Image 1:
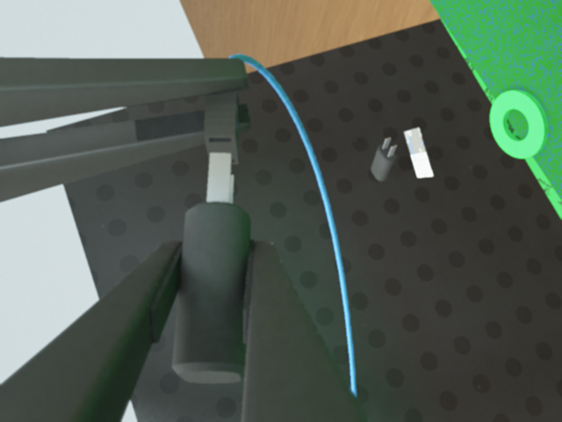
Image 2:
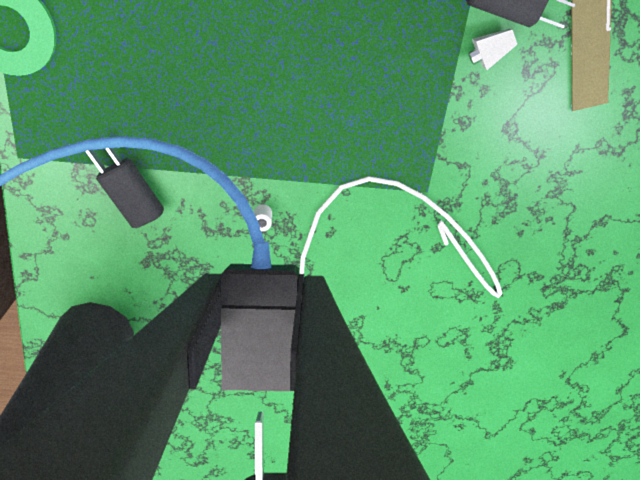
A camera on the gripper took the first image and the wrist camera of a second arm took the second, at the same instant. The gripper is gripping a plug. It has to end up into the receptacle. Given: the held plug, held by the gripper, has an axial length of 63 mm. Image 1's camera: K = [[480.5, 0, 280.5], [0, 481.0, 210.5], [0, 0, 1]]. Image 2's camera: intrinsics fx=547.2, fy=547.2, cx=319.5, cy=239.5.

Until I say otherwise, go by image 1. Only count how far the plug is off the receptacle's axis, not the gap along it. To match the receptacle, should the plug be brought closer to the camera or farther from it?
Farther

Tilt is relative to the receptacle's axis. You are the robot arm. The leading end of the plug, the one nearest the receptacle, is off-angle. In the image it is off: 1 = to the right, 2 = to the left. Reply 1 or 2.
1

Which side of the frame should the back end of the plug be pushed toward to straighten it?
Right

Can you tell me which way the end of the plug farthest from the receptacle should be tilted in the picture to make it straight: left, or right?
Right
